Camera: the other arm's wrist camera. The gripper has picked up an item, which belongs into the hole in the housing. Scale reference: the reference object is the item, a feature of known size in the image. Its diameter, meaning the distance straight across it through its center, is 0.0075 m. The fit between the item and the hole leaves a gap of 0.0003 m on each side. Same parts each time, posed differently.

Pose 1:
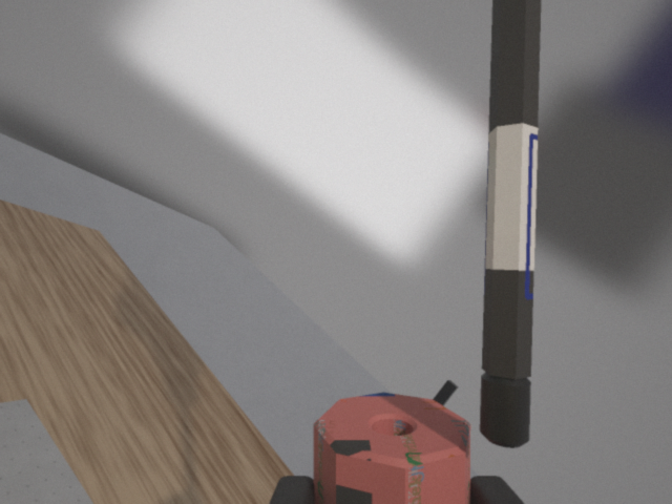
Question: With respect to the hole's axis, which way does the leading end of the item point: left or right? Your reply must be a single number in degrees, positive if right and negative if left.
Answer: -1.3

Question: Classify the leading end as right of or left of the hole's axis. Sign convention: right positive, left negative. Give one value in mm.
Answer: 19.0

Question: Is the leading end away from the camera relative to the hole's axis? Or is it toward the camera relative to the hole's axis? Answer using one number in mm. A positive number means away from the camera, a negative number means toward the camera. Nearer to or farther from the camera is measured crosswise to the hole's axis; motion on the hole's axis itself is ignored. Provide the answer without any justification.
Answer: -7.8
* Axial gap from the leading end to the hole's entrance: 3.0 mm

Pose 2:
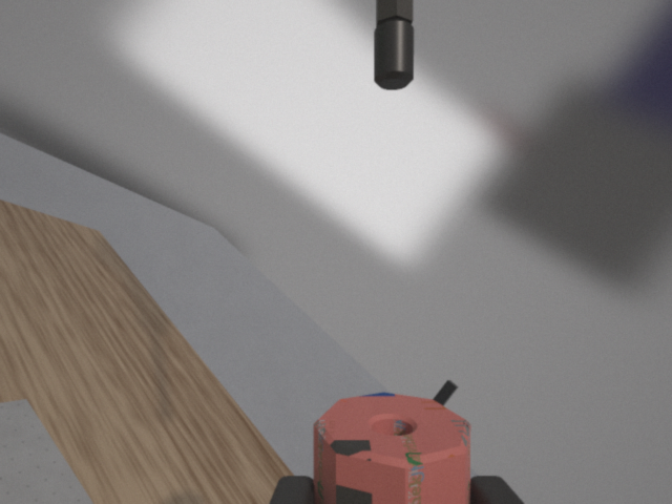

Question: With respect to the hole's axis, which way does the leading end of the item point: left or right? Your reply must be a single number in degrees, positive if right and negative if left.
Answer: 0.0

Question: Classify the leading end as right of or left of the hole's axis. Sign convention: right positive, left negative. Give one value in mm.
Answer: 0.0

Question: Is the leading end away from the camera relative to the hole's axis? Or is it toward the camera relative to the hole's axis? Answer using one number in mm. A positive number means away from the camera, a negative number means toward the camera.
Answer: 0.0
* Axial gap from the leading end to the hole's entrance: 64.9 mm
